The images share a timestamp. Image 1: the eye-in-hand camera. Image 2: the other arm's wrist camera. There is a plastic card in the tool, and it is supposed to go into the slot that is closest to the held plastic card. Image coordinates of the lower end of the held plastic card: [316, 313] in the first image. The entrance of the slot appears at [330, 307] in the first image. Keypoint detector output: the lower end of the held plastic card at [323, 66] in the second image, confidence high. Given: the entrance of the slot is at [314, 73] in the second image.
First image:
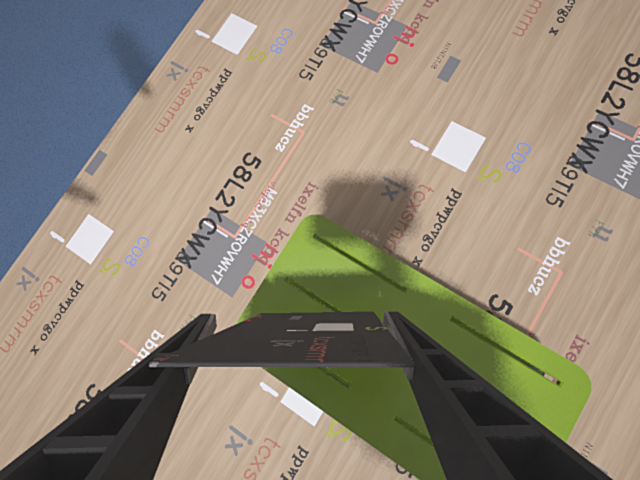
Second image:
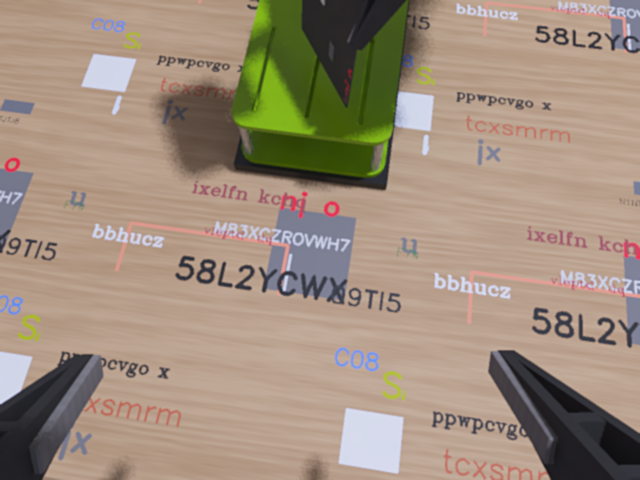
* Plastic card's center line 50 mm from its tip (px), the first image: [301, 332]
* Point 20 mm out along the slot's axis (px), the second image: [314, 46]
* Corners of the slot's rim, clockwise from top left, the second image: [320, 32], [324, 33], [308, 116], [304, 115]
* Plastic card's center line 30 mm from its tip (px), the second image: [327, 21]
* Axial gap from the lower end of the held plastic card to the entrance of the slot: 11 mm
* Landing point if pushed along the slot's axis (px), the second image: [323, 81]
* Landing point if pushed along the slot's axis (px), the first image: [317, 312]
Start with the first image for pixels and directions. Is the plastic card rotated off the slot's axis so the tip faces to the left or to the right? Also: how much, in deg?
Right, 1°
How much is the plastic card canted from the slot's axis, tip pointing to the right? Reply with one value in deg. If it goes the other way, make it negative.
+1
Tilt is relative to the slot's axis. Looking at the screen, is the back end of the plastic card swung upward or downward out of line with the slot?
downward
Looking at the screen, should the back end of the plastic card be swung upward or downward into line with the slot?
upward
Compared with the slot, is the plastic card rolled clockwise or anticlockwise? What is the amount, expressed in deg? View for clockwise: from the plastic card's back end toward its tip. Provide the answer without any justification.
Anticlockwise, 33°
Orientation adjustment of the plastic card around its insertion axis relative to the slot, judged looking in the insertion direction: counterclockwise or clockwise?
clockwise
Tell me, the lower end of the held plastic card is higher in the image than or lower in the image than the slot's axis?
Lower
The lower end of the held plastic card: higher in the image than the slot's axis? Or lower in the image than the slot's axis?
Lower
